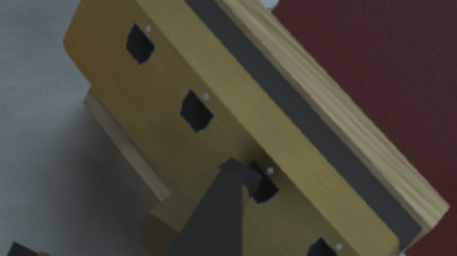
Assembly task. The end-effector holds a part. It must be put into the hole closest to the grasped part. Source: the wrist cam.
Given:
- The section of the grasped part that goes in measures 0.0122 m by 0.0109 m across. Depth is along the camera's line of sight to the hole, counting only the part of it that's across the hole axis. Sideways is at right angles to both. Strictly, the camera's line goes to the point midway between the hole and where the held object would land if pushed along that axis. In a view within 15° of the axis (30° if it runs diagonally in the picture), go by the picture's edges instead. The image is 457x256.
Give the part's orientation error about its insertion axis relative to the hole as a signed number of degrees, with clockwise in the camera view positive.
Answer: -17°
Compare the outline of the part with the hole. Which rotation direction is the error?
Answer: Counterclockwise
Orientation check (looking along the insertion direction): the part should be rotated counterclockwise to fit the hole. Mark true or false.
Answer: False
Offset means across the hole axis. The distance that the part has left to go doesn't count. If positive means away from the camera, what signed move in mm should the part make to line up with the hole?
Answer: -1.5 mm
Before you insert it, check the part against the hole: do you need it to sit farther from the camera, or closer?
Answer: Closer
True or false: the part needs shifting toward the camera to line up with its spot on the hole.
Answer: True
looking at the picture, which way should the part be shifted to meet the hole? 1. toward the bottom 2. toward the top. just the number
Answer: 1
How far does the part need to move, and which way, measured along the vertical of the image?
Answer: 4.2 mm toward the bottom
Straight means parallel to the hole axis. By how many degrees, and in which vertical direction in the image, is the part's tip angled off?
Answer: 5° up
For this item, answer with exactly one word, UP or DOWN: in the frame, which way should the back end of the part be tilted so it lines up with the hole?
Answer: UP
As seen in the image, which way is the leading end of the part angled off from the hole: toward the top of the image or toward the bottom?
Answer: top
